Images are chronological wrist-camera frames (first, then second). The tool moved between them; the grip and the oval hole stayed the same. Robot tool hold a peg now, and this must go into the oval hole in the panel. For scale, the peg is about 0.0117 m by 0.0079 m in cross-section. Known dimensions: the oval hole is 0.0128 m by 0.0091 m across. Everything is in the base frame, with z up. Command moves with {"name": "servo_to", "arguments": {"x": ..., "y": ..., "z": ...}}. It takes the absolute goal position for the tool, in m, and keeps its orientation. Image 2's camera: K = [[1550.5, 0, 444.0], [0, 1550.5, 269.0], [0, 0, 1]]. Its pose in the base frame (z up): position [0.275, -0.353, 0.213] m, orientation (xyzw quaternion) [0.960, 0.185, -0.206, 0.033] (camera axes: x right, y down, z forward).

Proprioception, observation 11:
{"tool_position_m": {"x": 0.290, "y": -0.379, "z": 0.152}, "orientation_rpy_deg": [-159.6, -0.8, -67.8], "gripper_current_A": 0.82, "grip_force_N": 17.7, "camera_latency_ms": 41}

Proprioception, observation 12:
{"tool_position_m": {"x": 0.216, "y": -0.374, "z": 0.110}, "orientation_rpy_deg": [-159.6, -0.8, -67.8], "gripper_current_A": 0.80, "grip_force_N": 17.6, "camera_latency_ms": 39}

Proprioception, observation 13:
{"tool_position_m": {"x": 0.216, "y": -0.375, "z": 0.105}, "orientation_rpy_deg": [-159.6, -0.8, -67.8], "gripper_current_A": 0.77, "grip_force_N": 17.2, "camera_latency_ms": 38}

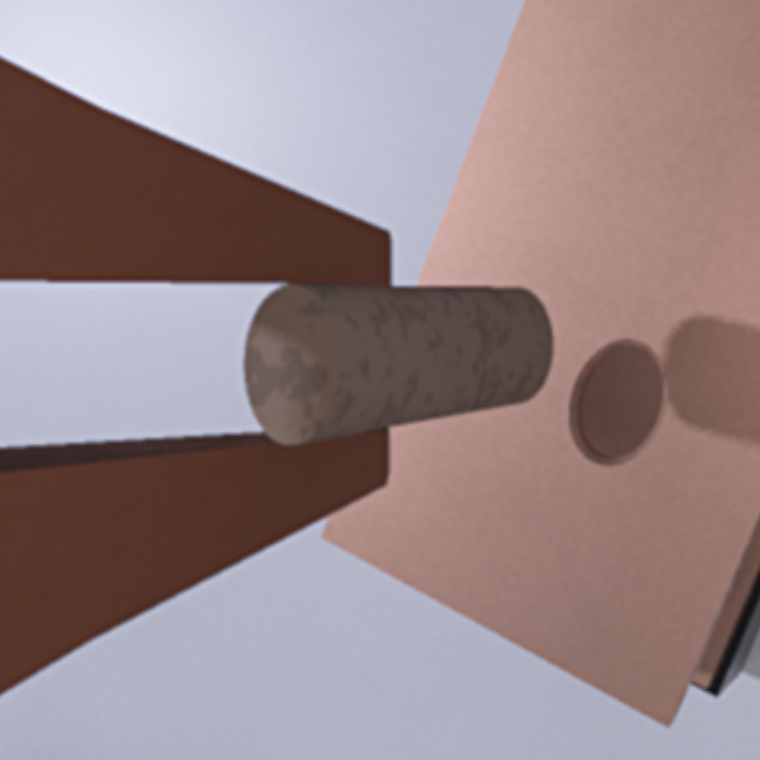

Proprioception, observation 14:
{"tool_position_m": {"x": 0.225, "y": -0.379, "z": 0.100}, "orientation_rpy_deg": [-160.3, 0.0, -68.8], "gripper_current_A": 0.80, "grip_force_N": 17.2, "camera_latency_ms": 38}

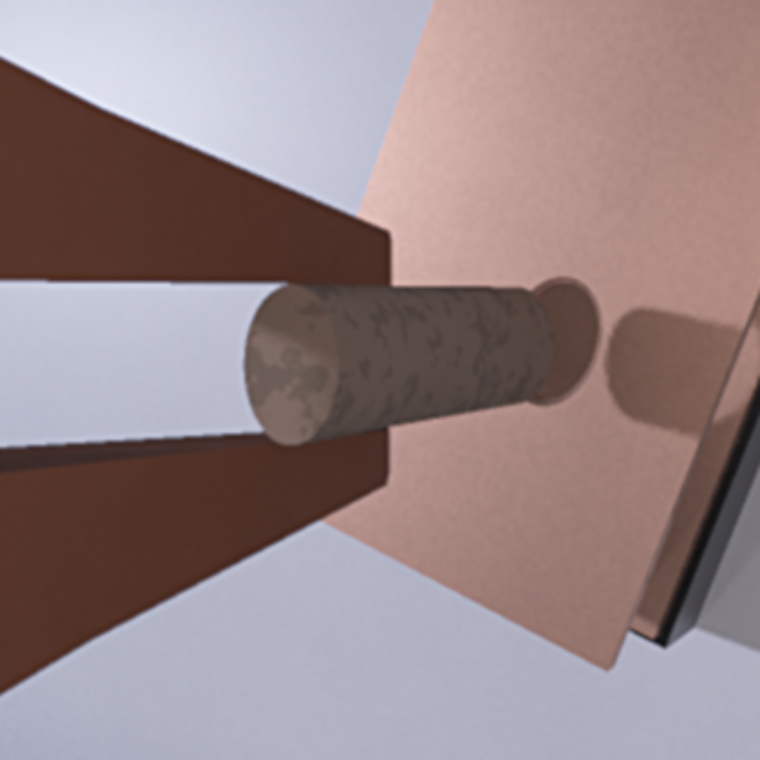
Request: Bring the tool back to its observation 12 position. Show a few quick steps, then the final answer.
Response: Now at {"x": 0.225, "y": -0.379, "z": 0.100}
Move by {"x": -0.009, "y": 0.005, "z": 0.010}
x: 0.225 - 0.009 = 0.216
y: -0.379 + 0.005 = -0.374
z: 0.100 + 0.010 = 0.110
Answer: {"name": "servo_to", "arguments": {"x": 0.216, "y": -0.374, "z": 0.110}}
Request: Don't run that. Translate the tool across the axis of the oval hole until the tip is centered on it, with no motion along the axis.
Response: {"name": "servo_to", "arguments": {"x": 0.225, "y": -0.379, "z": 0.100}}
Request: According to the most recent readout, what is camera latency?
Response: 38 ms
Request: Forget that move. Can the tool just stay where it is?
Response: {"name": "servo_to", "arguments": {"x": 0.225, "y": -0.379, "z": 0.100}}
